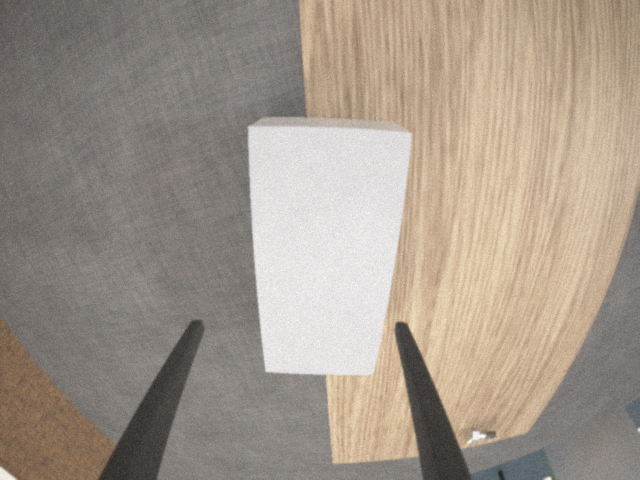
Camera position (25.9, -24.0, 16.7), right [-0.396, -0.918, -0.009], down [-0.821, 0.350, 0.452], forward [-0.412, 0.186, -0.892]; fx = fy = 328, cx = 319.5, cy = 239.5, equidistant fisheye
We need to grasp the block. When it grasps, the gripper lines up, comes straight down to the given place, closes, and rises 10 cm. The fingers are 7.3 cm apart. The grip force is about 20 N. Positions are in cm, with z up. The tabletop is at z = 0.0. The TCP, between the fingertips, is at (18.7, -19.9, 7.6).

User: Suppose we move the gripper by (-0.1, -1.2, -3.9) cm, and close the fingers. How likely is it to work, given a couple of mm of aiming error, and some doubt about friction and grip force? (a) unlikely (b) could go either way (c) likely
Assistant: b

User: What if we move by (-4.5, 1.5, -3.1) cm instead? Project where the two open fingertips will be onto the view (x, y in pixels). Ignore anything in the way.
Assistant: (244, 352) and (380, 353)

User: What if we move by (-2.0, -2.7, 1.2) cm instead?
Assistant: (286, 366) and (478, 357)

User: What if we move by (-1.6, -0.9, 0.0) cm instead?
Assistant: (245, 347) and (427, 346)

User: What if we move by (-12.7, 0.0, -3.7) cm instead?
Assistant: (328, 414) and (430, 408)

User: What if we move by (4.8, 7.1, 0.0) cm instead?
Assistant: (40, 280) and (167, 290)

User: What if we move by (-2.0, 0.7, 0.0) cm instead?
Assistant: (218, 362) and (392, 364)

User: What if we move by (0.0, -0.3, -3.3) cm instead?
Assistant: (229, 276) and (389, 276)

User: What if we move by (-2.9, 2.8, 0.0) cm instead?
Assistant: (193, 381) and (351, 388)
